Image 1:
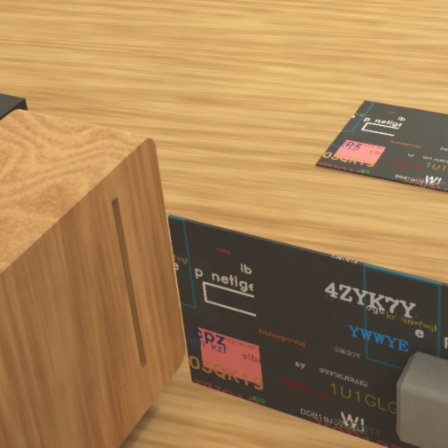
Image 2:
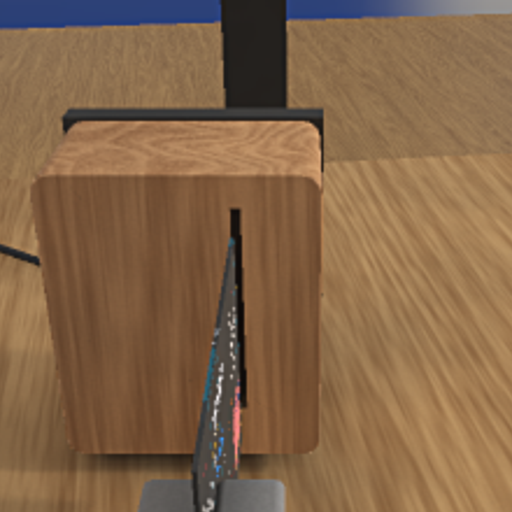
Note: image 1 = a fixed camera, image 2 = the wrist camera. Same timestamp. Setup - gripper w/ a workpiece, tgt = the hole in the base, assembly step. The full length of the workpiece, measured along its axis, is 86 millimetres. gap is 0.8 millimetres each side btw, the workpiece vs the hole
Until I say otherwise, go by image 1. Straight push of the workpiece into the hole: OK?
Yes. It's lined up and straight, so guide it straight in.
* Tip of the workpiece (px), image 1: (180, 302)
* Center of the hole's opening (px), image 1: (130, 287)
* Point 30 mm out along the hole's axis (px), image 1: (231, 317)
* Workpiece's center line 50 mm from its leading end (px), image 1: (367, 357)
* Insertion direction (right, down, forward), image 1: [-0.88, -0.16, 0.44]
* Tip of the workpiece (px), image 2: (236, 344)
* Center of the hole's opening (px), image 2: (239, 314)
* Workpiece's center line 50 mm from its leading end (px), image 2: (220, 472)
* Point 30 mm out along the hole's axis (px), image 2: (231, 376)
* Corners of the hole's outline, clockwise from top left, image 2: (229, 208), (240, 208), (247, 408), (237, 408)
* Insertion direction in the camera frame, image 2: [0.00, -0.51, 0.86]
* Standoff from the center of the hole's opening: 15.2 mm
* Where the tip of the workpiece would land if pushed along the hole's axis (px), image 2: (239, 314)
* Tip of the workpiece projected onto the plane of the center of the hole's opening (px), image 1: (130, 287)
